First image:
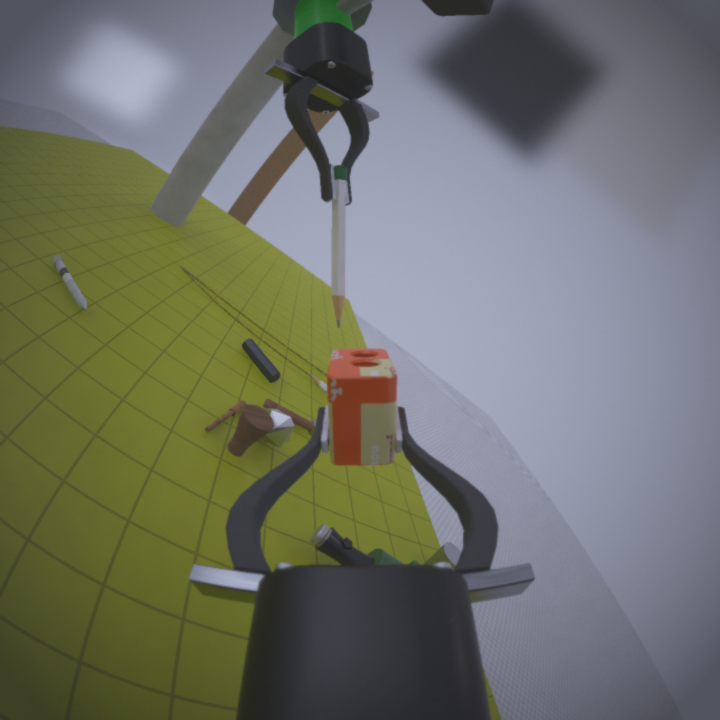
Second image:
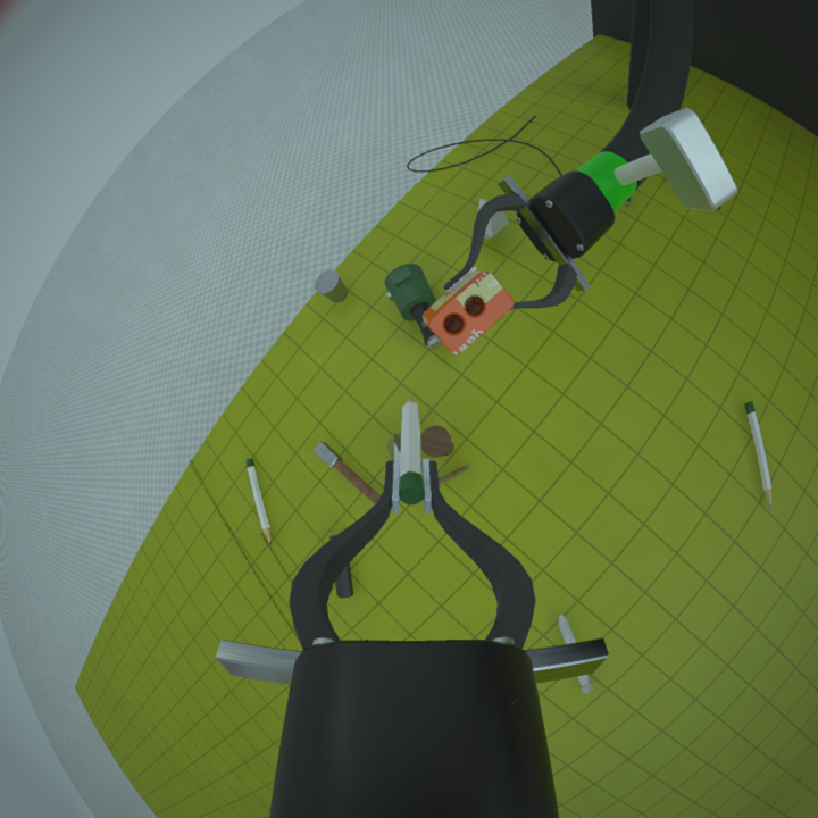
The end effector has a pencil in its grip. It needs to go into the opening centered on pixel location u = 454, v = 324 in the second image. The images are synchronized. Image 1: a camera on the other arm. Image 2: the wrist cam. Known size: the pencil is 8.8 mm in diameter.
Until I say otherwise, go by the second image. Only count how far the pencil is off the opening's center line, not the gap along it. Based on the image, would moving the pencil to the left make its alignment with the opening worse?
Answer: Yes
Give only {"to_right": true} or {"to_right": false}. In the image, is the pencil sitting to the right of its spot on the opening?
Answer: {"to_right": false}
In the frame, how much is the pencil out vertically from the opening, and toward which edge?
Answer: 39.4 mm, toward the bottom edge
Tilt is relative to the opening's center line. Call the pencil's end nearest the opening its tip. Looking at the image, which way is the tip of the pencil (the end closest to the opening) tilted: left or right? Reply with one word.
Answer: right
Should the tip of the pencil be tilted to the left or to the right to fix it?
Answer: The tip should be tilted to the left.
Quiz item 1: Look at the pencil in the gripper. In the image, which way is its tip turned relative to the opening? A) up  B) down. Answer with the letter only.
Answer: A
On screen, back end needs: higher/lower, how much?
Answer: Higher, 2°
